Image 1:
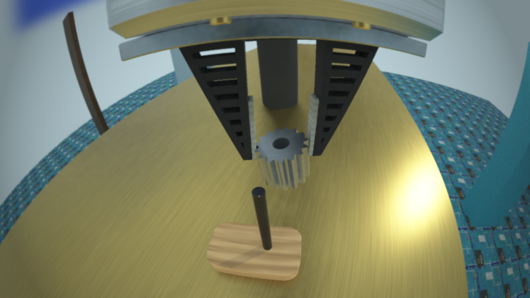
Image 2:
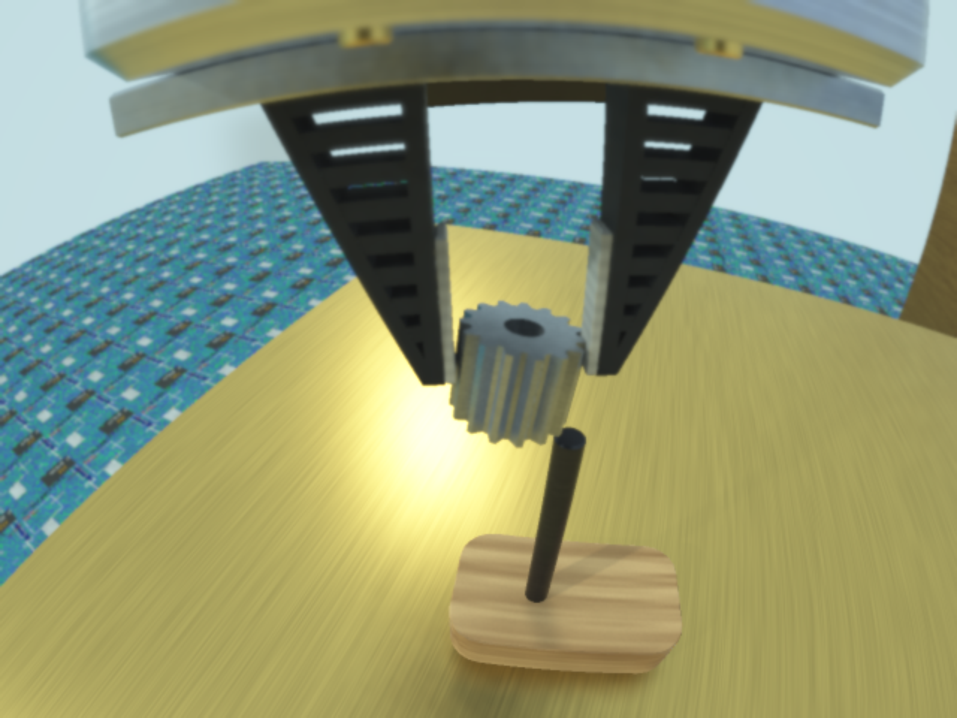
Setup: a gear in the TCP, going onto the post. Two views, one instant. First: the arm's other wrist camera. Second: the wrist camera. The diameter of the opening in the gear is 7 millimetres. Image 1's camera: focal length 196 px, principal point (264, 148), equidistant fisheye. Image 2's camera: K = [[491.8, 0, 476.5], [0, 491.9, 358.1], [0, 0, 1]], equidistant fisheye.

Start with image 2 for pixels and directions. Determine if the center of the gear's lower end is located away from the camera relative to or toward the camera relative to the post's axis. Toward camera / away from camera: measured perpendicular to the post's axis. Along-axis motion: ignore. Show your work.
Image 2: bottom at (507, 409), post at (570, 436)
Image 1: bottom at (285, 171), post at (258, 191)
Let g be the gap along the axis, d the offset away from image 2's camera, and s the offset to the right in image 2
s ≈ -12.6 mm
In image 2 it looks 2.7 mm out along the axis: 0.75 g + 0.66 d + 0.06 s = 2.7
In image 1 it looks 6.7 mm out along the axis: 0.66 g - 0.71 d + 0.24 s = 6.7
Solving: g = 9.2 mm, d = -5.2 mm
Final answer: Toward

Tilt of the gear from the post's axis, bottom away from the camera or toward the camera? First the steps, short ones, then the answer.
Bottom at (507, 409)
10 mm back along its center line: (517, 362)
If it were straight, that would be at (511, 363)
The difference has a component of 2.9 px away from the camera
At about 3.25 px/mm, that's 2.9 / 3.25 = 0.9 mm
Its rear end leans asin(0.9 / 10) = 5° that way, so its bottom points toward the camera
Final answer: Toward

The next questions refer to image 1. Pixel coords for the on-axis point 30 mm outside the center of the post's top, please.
(250, 138)

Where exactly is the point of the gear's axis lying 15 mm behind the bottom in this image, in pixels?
(281, 146)

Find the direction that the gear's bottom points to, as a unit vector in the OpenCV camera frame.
[0.19, 0.74, 0.64]

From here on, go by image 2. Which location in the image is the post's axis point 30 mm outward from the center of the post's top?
(593, 301)

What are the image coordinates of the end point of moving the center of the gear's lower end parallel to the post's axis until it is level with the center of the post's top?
(504, 445)

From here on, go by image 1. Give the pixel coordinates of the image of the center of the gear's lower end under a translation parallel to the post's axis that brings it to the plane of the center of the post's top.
(286, 185)
